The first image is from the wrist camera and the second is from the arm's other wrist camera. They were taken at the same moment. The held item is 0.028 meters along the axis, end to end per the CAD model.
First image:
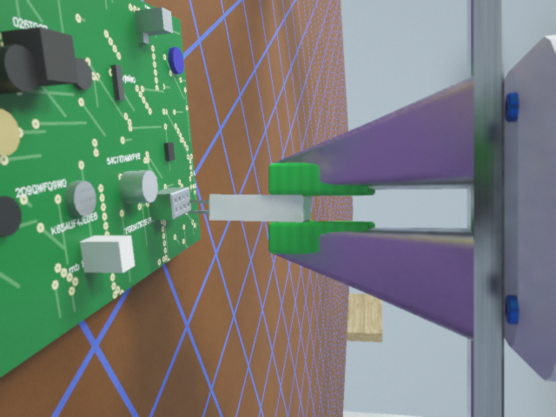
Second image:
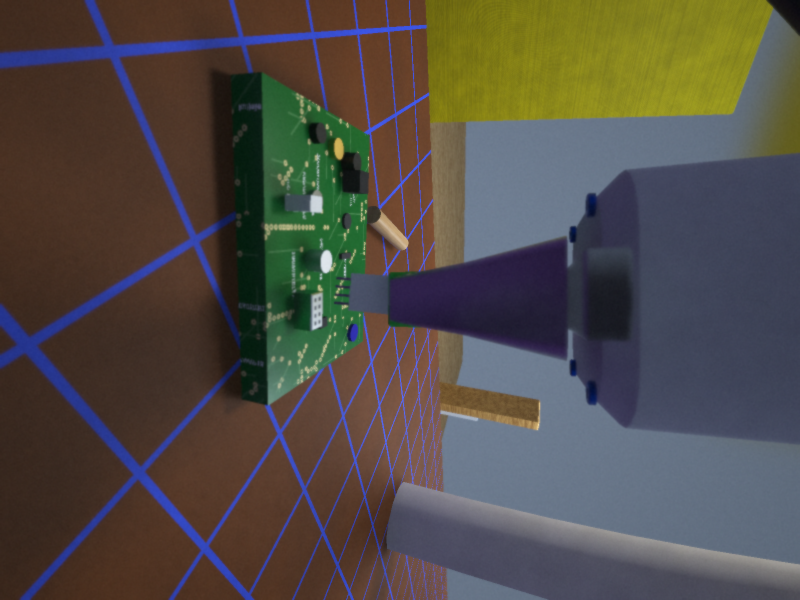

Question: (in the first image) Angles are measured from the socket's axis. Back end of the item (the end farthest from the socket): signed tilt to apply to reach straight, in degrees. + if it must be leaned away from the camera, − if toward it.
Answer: 2°

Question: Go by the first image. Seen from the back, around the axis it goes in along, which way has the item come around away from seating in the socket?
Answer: Clockwise

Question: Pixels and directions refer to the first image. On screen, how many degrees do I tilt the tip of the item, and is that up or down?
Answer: 2°, down

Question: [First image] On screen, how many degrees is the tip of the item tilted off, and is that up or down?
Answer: 2°, up

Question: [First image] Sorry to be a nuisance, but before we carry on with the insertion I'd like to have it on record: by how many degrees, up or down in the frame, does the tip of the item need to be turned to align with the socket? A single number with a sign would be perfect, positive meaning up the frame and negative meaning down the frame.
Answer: -2°

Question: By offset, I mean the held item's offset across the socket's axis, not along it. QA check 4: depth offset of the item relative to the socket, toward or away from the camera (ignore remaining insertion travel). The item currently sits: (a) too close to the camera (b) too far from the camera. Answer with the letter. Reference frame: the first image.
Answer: a

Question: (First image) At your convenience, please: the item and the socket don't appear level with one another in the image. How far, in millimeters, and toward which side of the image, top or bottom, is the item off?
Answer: Toward the bottom, 1.2 mm

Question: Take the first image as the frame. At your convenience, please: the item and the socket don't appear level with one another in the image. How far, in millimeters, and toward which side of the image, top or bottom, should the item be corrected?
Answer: Toward the top, 1.2 mm
